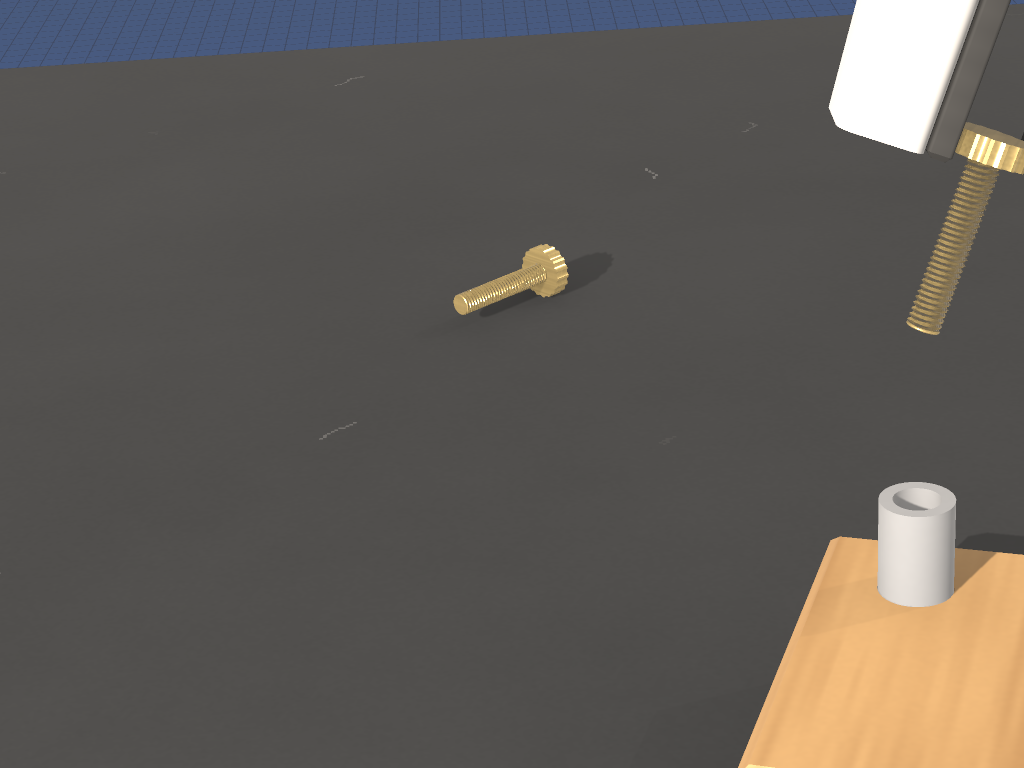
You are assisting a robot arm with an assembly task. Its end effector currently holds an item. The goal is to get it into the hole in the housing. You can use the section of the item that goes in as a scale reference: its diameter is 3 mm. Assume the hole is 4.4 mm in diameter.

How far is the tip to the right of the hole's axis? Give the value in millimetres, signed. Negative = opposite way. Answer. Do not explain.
0.2

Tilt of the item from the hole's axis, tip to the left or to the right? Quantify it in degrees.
19° left

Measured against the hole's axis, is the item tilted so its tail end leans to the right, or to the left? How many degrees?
19° right

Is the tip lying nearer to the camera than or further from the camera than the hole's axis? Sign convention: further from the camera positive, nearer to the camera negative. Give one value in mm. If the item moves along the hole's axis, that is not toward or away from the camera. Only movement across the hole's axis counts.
-6.6

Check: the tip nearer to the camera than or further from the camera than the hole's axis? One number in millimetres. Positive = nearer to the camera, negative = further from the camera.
6.6

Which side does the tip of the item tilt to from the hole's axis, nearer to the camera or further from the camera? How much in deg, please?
11° nearer
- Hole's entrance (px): [917, 499]
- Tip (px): [922, 328]
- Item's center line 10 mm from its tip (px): [964, 216]
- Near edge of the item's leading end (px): [923, 332]
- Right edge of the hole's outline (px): [942, 499]
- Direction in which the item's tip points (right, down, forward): [-0.30, 0.91, 0.28]
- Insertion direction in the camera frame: [0.06, 0.91, 0.41]

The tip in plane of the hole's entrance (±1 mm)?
No
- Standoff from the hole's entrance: 19.5 mm
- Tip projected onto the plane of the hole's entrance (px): [918, 534]
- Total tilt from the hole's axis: 22°
